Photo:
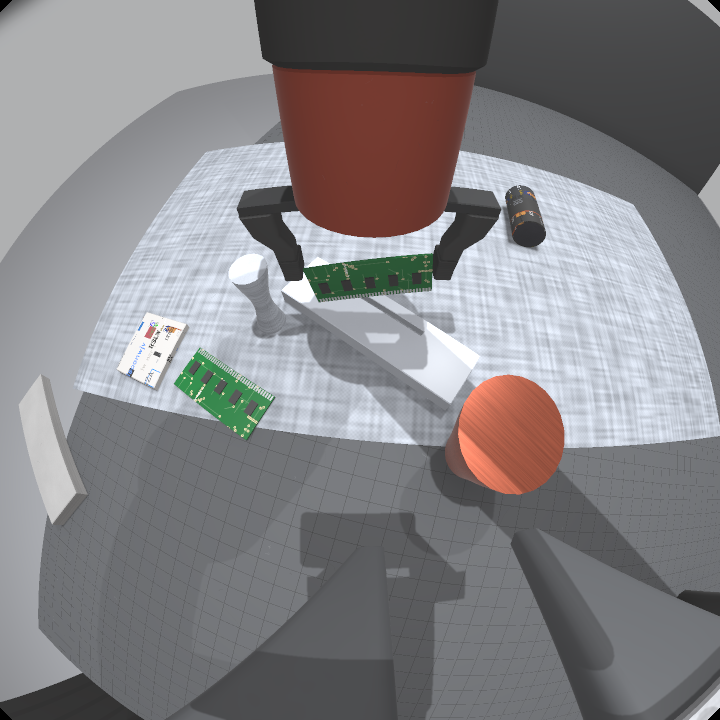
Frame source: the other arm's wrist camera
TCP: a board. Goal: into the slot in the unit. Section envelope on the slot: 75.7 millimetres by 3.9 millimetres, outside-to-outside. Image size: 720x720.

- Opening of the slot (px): x=375, y=304
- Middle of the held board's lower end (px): x=374, y=295
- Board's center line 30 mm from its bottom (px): x=367, y=264
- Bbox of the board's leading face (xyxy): [321, 289, 429, 302]
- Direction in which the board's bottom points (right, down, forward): [0.17, 0.40, 0.90]
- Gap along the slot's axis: 13.4 mm
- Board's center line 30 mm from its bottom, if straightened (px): x=375, y=264
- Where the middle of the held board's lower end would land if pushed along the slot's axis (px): x=373, y=307
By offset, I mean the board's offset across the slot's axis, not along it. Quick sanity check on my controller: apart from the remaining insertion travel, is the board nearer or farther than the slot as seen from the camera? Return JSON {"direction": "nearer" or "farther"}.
{"direction": "nearer"}
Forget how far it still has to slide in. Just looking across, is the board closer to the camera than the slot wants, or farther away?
closer
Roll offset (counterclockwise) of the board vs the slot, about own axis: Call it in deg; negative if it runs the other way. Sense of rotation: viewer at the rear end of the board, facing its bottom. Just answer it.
+38
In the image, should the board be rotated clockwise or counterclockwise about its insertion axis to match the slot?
clockwise
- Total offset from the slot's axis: 2.9 mm
